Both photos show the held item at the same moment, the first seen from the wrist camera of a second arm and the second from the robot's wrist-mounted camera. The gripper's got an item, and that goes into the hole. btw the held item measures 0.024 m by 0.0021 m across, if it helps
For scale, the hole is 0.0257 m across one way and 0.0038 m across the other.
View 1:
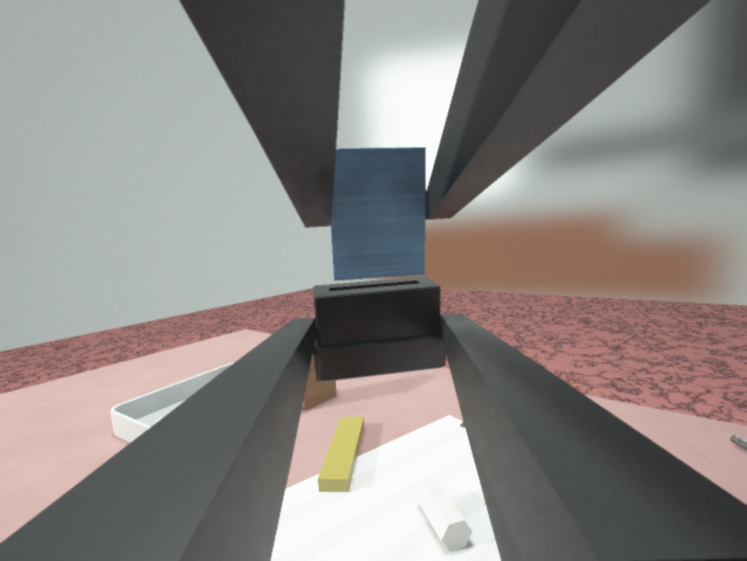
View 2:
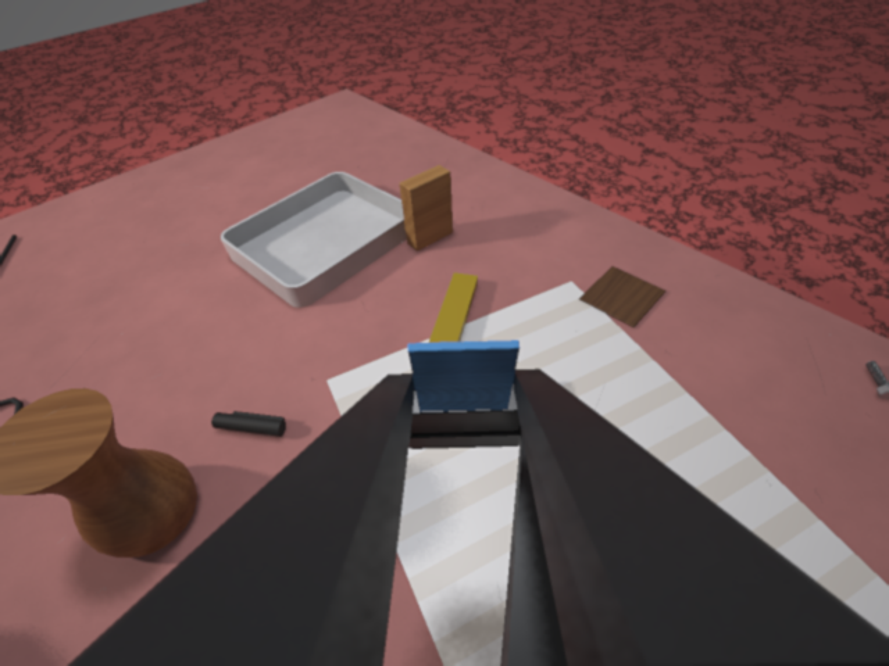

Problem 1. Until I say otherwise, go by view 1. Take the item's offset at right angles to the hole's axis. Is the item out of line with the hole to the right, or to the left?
right
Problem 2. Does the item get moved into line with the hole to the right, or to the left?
left
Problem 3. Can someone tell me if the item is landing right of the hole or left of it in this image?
It's landing right of it.
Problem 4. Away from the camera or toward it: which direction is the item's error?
Toward the camera.
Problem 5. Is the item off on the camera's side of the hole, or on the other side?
the camera's side
